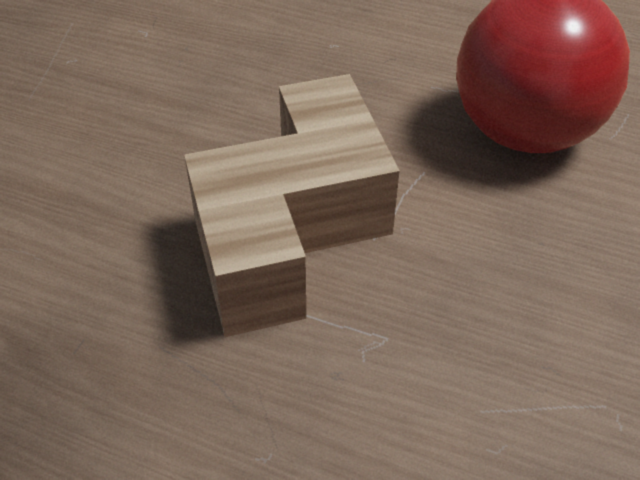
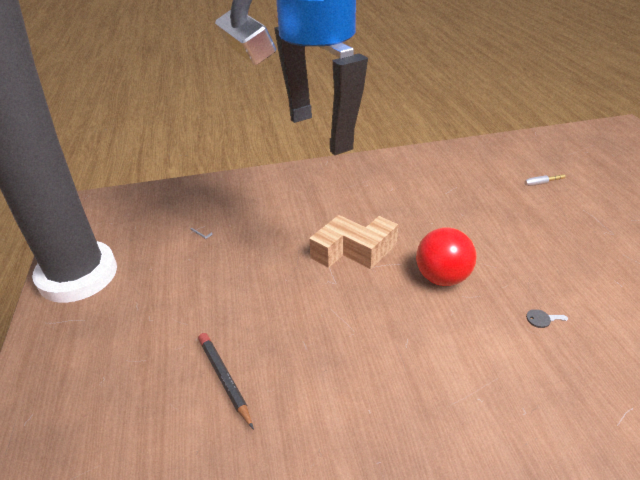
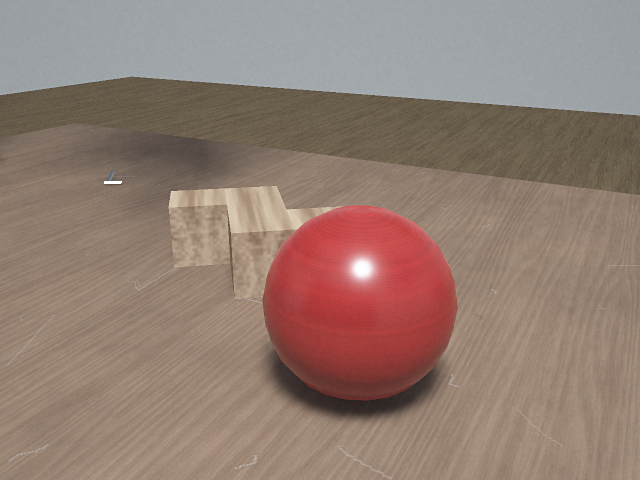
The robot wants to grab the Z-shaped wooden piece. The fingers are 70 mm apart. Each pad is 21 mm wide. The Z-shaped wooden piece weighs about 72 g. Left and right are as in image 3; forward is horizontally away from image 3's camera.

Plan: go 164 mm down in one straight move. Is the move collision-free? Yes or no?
Yes
